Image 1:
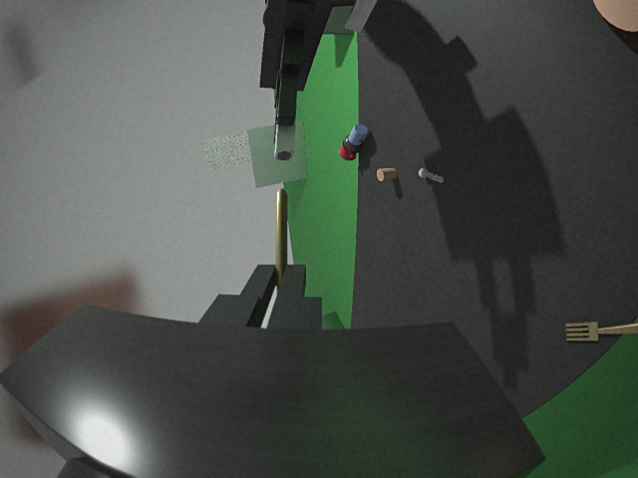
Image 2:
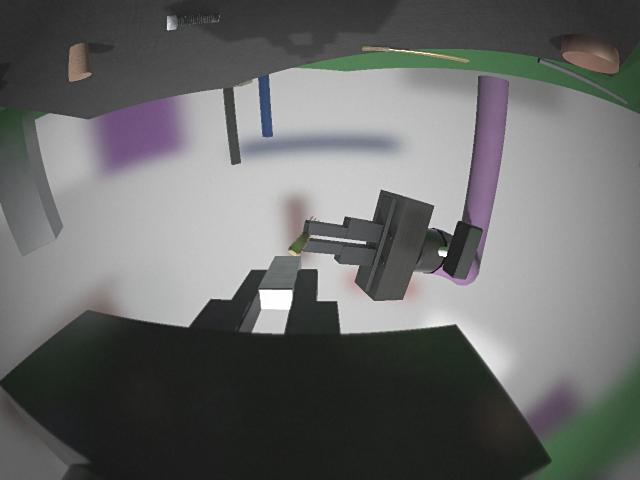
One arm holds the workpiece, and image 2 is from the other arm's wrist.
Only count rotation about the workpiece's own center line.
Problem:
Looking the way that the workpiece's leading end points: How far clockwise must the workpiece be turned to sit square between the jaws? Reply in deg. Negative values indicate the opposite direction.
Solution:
+19
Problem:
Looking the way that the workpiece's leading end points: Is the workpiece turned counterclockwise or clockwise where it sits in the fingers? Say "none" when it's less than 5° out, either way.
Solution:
counterclockwise
